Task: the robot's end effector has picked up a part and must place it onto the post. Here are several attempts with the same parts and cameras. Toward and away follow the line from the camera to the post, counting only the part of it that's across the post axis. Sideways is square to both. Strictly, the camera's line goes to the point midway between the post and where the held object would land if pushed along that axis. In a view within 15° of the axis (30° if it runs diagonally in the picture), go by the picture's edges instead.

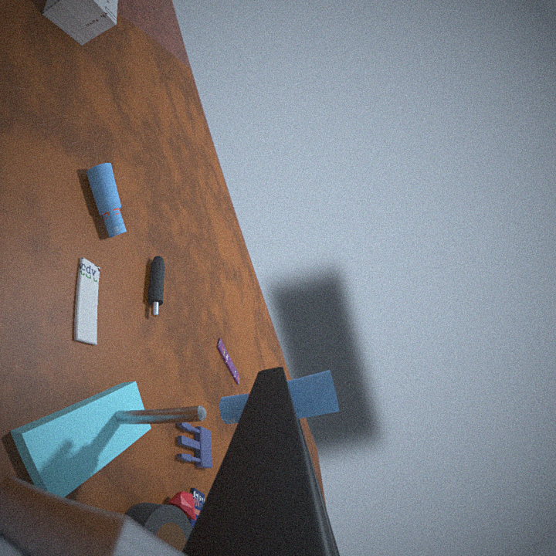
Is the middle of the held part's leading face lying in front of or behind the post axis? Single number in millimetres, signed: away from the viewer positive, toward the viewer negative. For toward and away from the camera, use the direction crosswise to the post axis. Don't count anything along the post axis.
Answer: 0
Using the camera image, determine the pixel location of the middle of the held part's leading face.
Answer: (224, 410)
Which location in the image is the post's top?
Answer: (203, 413)
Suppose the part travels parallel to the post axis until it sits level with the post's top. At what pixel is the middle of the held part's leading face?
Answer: (203, 413)
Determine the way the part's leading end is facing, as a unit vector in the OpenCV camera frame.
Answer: [-0.97, 0.24, 0.07]

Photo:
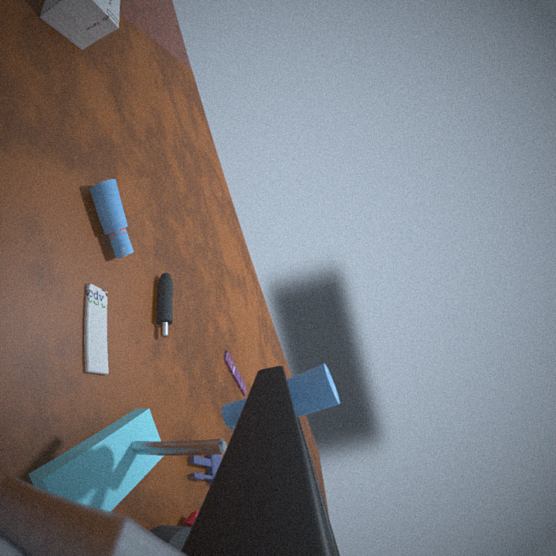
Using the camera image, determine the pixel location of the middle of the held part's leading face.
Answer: (228, 417)
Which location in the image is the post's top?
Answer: (224, 446)
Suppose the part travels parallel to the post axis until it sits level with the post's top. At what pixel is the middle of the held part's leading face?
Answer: (219, 418)
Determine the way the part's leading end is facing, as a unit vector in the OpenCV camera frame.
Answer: [-0.91, 0.40, 0.13]

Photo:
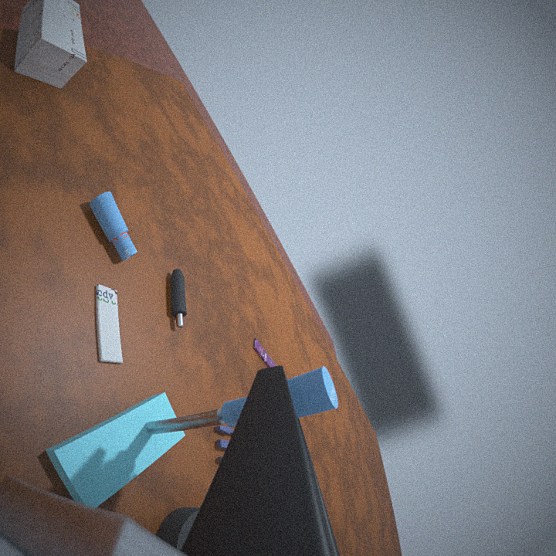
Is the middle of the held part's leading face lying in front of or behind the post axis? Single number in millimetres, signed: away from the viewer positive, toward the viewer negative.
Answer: 0
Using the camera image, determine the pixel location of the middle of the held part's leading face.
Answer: (228, 414)
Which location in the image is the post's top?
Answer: (223, 415)
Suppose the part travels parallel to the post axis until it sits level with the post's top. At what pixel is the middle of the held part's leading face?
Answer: (223, 415)
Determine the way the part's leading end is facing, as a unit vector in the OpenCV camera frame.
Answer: [-0.89, 0.39, 0.22]

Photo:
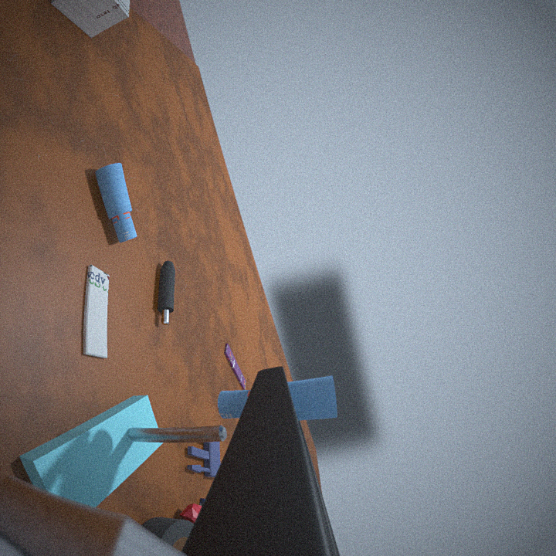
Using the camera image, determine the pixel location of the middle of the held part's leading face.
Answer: (222, 404)
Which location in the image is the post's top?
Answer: (224, 433)
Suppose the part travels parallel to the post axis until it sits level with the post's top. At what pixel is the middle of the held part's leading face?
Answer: (220, 404)
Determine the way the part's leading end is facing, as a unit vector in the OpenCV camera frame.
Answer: [-0.99, 0.13, 0.09]

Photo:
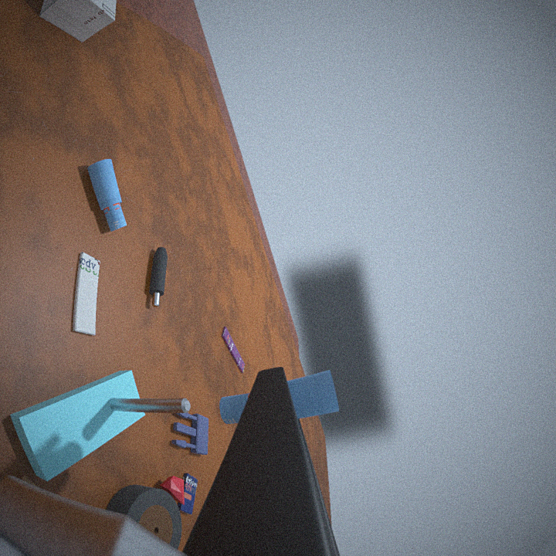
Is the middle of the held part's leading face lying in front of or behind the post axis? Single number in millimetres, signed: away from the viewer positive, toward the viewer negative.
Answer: -2
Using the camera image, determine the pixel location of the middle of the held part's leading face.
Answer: (224, 410)
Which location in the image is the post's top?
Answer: (187, 405)
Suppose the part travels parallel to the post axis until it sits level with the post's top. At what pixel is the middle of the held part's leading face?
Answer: (186, 411)
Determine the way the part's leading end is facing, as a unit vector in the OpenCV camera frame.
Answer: [-0.97, 0.24, 0.07]

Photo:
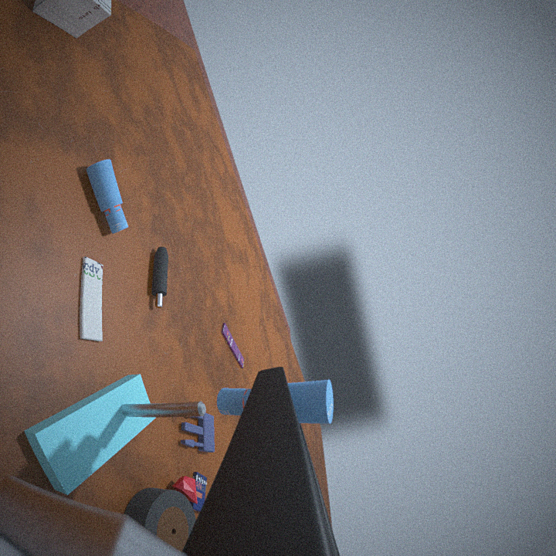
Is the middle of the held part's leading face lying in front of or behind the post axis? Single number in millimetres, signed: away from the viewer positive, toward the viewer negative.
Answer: -2
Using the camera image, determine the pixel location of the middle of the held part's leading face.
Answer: (223, 401)
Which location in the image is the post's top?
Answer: (203, 408)
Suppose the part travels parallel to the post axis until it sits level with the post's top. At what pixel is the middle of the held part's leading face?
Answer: (200, 403)
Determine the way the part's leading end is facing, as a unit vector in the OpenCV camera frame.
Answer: [-0.94, 0.14, 0.30]

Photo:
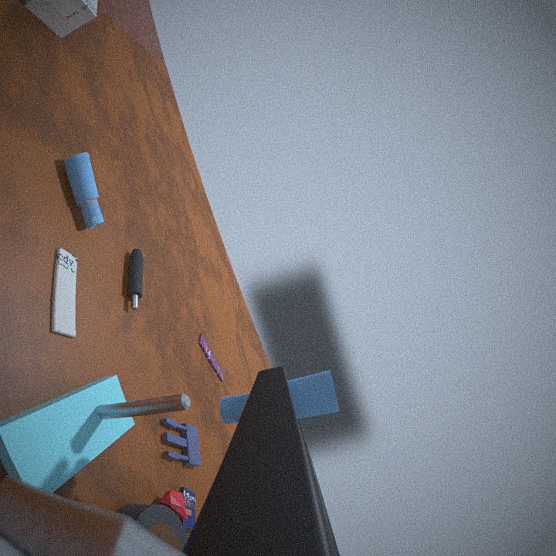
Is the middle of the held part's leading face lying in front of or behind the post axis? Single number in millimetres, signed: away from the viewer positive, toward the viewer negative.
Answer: 8
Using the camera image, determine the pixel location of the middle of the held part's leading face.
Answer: (224, 410)
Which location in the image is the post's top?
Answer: (187, 401)
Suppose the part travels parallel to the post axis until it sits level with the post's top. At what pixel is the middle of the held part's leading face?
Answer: (198, 415)
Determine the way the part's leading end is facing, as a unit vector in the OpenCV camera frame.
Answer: [-0.97, 0.24, 0.07]
